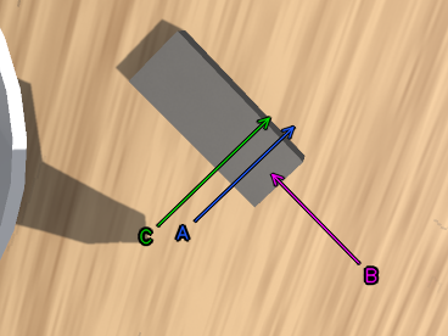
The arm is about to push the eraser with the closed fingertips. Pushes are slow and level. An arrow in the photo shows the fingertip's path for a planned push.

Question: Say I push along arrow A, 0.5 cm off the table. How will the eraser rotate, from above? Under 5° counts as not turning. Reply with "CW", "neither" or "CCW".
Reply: CCW
